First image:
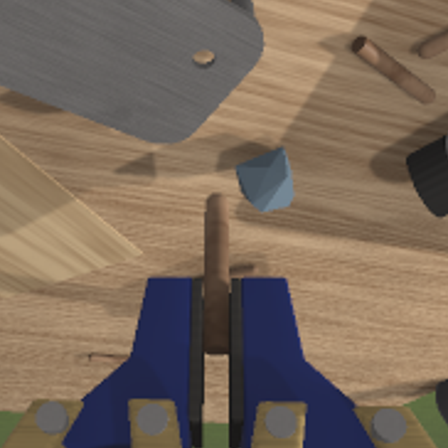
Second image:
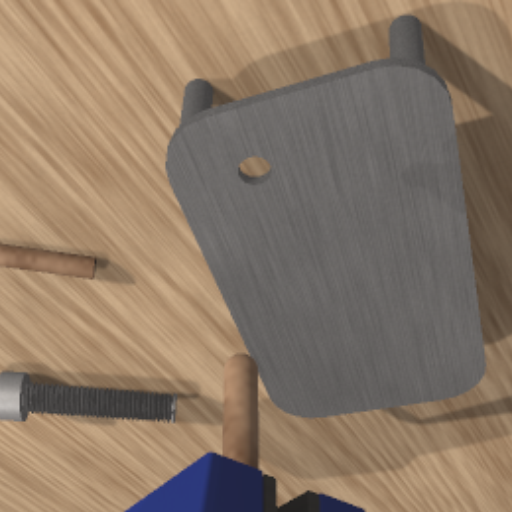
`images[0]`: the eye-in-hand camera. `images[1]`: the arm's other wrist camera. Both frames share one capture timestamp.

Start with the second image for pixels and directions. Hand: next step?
Tilt the grasped round peg's tail end 2.8° left and 3.0° towards the camera, pivoting on its tip. Then guide it straight in.
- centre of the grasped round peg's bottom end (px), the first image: [216, 195]
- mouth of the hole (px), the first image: [203, 59]
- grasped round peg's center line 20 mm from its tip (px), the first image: [216, 281]
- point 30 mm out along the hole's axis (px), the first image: [212, 159]
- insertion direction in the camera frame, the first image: [-0.03, -0.88, 0.47]
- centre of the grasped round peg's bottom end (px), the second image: [241, 357]
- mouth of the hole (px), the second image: [254, 171]
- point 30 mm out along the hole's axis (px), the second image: [245, 307]
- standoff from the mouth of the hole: 39 mm
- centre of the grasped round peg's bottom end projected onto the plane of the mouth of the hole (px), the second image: [253, 170]
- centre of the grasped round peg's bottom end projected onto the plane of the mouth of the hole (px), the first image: [205, 59]
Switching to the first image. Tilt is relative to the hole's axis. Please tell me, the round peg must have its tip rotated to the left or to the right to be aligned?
To the left.
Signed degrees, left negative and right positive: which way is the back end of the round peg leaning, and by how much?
-4.0°
